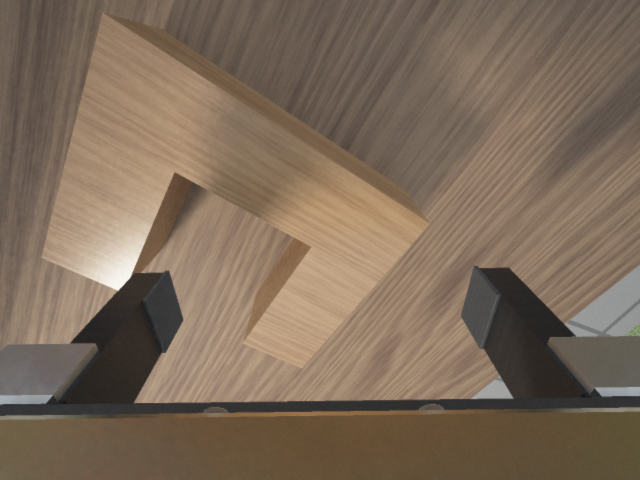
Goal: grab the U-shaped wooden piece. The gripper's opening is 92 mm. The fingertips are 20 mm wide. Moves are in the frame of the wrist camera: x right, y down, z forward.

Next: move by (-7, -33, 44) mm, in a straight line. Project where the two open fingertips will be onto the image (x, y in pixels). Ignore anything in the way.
(205, 207) and (405, 204)

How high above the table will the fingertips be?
-12 mm

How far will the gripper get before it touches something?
About 20 mm

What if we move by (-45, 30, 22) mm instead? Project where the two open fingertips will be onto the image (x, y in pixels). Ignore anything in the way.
(87, 363) and (324, 359)

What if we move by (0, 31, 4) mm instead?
(182, 387) and (460, 383)

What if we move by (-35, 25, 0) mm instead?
(67, 373) and (356, 369)

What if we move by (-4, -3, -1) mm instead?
(162, 287) and (454, 283)
